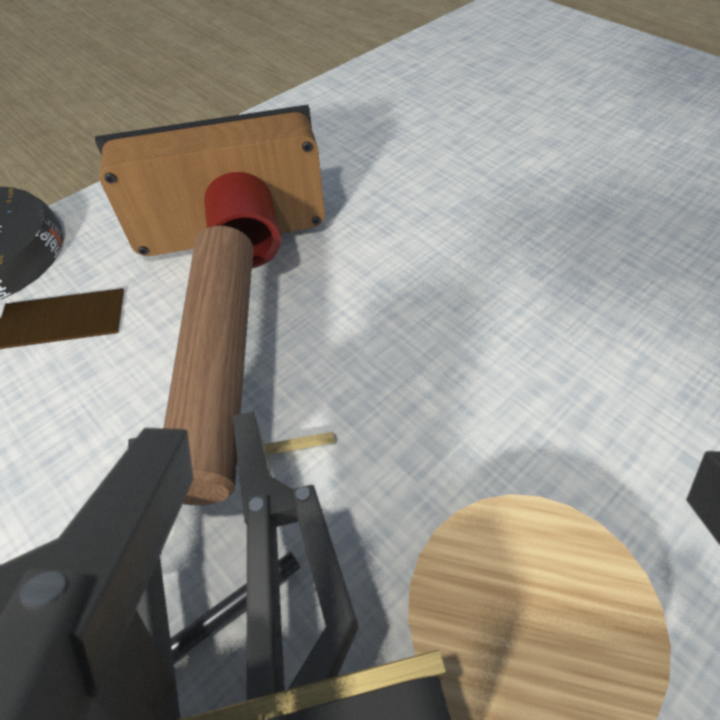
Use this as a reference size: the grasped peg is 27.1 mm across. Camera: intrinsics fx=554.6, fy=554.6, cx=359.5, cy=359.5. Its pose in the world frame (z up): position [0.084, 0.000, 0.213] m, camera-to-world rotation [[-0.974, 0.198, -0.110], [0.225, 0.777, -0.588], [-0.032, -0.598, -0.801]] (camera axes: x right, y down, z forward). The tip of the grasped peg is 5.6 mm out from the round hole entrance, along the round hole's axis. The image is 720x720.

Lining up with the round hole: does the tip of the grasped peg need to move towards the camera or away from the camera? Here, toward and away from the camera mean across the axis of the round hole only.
Away
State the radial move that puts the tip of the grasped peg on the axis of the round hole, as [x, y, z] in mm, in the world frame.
[-9.3, 0.0, -5.2]
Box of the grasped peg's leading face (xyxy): [199, 226, 249, 263]
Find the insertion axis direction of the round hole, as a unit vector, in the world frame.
[0.00, -1.00, 0.00]
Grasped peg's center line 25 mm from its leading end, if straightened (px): [229, 282]
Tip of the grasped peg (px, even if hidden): [224, 245]
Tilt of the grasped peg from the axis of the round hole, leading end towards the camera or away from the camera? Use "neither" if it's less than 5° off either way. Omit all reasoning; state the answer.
neither
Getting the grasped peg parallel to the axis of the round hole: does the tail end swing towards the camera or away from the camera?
Towards
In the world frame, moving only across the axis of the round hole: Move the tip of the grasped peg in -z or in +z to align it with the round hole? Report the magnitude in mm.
5 mm -z
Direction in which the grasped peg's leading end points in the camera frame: [-0.06, -0.81, 0.59]
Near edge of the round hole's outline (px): [242, 220]
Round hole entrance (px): [245, 242]
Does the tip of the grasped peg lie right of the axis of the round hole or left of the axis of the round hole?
Left
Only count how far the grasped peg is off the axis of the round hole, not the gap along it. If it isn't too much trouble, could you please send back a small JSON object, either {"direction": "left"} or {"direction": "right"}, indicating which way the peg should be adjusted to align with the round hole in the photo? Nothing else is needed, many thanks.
{"direction": "right"}
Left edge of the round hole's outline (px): [216, 245]
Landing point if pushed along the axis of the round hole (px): [223, 238]
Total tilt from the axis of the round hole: 10°
